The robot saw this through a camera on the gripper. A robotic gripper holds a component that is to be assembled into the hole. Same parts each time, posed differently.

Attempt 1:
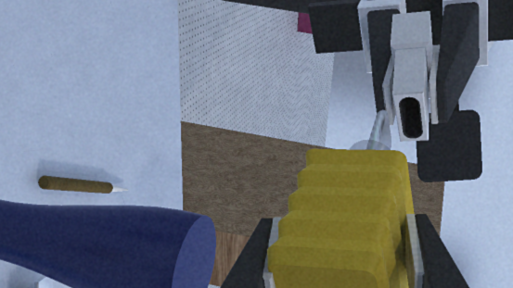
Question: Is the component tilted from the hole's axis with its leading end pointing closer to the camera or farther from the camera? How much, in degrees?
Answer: 6 degrees farther
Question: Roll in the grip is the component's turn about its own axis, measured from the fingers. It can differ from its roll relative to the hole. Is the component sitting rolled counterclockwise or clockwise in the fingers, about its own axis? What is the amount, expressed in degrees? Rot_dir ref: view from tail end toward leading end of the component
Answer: 8 degrees counterclockwise
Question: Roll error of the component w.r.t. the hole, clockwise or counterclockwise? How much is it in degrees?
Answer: 1 degree counterclockwise
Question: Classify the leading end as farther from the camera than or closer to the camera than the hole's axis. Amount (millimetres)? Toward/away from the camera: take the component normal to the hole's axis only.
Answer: 1.3 mm farther
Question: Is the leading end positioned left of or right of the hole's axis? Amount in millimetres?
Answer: 7.8 mm left
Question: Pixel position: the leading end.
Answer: (385, 126)
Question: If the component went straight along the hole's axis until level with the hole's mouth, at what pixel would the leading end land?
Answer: (385, 120)
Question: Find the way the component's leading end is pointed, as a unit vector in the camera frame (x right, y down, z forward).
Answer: [0.21, -0.74, 0.64]
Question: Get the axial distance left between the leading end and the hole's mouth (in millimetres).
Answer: 2.5

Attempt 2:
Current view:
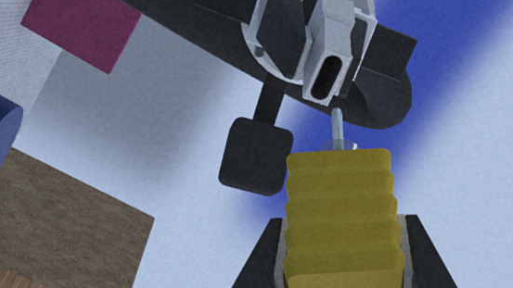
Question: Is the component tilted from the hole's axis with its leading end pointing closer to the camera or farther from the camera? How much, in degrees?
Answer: 3 degrees closer
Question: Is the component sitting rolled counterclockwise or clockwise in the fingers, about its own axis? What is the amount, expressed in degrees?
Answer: 0 degrees
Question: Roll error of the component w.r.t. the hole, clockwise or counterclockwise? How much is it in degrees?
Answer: 25 degrees counterclockwise
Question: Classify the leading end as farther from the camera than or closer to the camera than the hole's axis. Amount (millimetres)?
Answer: 2.9 mm farther
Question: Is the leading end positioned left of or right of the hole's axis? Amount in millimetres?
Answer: 3.3 mm right
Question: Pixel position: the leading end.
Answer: (337, 123)
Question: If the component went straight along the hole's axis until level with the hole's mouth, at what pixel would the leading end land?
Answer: (336, 85)
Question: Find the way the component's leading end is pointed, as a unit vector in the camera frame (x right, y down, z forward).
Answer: [-0.06, -0.76, 0.65]
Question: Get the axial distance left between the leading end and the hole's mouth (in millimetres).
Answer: 20.9

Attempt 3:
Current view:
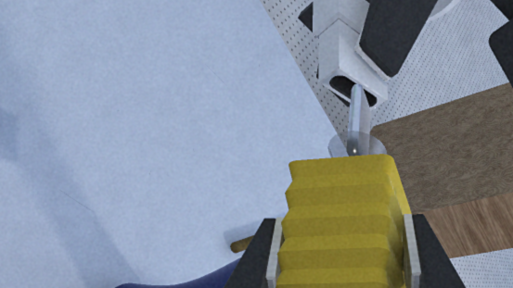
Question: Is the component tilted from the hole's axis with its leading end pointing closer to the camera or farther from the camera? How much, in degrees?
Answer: 4 degrees closer
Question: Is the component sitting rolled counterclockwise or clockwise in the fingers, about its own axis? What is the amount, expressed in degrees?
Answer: 13 degrees counterclockwise
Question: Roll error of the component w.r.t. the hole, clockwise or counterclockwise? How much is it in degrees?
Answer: 32 degrees clockwise
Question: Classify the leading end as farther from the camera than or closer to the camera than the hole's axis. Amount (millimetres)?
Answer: 5.0 mm closer
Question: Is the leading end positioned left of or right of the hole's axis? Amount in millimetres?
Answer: 2.3 mm right
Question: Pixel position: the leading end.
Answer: (361, 97)
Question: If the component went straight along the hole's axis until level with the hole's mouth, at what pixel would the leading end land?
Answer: (361, 80)
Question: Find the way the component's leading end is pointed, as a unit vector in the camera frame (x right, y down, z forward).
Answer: [0.06, -0.90, 0.44]
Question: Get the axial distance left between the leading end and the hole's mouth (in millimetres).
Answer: 6.9

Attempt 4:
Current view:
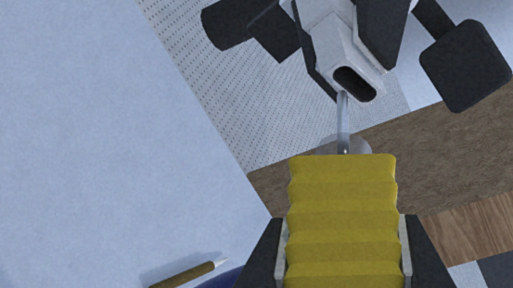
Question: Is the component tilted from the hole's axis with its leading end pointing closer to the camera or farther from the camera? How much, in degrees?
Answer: 2 degrees closer
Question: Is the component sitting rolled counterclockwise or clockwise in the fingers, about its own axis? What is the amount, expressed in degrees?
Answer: 0 degrees
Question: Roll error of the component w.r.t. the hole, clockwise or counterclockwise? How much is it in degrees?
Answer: 36 degrees clockwise
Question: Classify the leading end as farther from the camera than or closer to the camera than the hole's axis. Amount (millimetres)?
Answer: 3.7 mm farther
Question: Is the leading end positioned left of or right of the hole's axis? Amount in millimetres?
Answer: 5.1 mm left
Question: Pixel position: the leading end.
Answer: (342, 104)
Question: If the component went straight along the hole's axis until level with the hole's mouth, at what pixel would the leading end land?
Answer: (341, 98)
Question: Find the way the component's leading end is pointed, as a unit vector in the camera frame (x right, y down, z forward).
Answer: [-0.02, -0.87, 0.50]
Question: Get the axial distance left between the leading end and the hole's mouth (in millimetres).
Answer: 2.6
